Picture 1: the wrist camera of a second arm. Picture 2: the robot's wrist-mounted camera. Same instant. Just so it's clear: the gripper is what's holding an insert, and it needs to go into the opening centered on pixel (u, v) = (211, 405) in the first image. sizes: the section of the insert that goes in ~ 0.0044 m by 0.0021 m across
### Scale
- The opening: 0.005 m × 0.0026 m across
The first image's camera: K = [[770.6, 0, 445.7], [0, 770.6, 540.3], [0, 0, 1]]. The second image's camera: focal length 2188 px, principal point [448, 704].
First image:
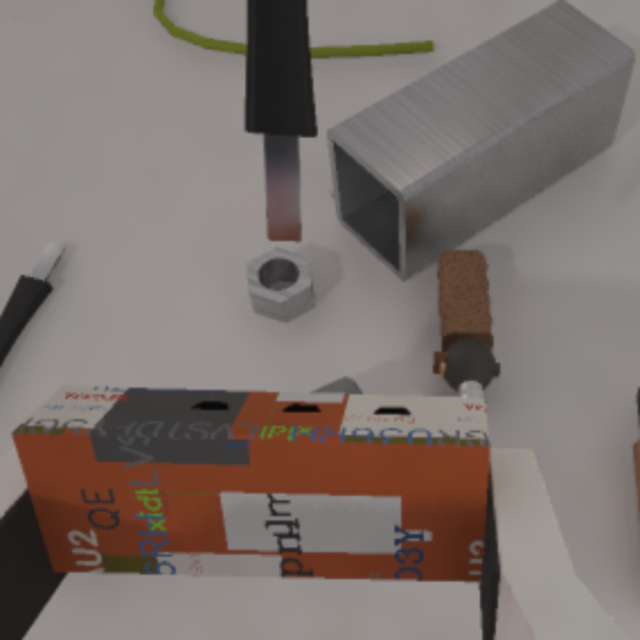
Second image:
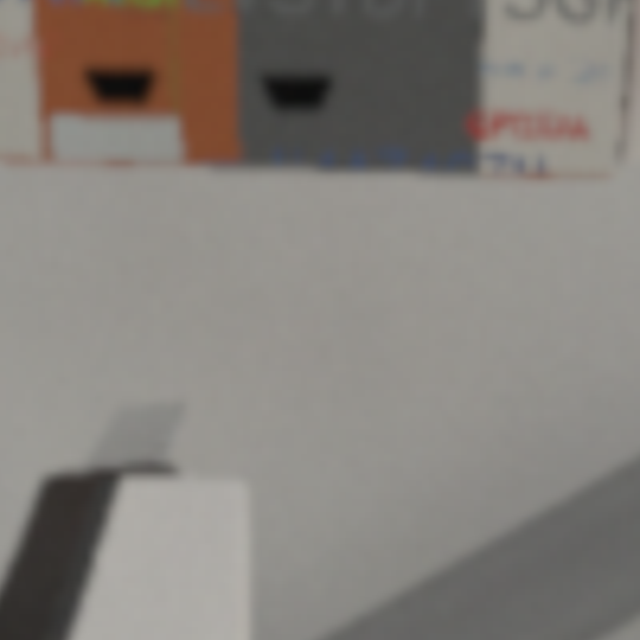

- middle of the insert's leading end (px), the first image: [284, 238]
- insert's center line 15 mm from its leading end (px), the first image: [280, 111]
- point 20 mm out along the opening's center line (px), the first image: [187, 241]
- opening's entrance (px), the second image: [296, 92]
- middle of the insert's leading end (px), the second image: [154, 418]
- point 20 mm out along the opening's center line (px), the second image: [275, 205]
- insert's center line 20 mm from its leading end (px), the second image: [85, 545]
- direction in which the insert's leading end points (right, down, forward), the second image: [0.07, -0.47, 0.88]
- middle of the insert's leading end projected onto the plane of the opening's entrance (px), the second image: [183, 306]
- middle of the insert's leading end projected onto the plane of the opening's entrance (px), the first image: [294, 364]
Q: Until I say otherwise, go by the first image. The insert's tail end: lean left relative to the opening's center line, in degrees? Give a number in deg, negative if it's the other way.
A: -2
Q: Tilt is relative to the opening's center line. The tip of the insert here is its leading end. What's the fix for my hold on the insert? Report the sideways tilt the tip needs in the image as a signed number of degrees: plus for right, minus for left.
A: 2°
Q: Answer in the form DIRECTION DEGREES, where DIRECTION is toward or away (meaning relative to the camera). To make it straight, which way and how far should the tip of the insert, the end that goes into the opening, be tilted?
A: toward 7
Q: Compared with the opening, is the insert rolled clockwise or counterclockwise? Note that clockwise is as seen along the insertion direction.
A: counterclockwise
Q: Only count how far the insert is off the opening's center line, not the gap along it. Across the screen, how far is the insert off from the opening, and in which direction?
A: 11.5 mm to the right
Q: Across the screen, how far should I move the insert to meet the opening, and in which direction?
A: 11.5 mm to the left
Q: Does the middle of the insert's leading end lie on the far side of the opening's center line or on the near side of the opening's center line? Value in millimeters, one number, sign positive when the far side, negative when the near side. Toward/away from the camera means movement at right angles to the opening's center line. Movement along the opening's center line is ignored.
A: 13.0
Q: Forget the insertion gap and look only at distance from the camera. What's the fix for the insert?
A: Move it toward the camera.
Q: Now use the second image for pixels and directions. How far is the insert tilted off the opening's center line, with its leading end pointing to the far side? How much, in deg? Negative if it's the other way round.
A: 5
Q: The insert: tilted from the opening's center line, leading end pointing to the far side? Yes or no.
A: yes
